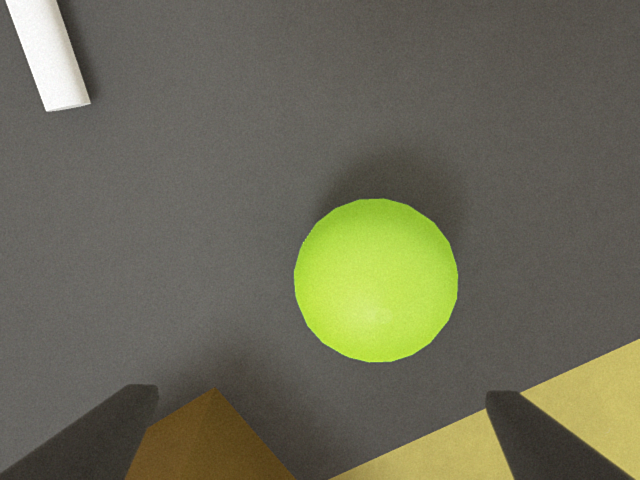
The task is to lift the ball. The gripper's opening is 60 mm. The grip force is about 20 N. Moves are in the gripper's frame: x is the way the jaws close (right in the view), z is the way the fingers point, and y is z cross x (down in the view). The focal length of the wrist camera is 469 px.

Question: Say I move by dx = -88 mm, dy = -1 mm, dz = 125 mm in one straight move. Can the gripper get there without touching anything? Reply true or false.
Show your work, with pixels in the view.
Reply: Path of the gripper's tip: [321, 396] to [122, 214]
Height above the table: 146 mm to 21 mm
Nothing is in the way.
Answer: true

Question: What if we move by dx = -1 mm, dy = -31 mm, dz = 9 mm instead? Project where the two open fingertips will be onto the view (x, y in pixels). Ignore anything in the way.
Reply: [154, 219] and [484, 224]

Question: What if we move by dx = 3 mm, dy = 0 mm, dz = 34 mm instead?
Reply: [216, 311] and [454, 315]

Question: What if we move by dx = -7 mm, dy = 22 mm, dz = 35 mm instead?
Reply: [186, 384] and [408, 388]

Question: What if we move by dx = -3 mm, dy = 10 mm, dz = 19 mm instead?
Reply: [176, 378] and [439, 383]
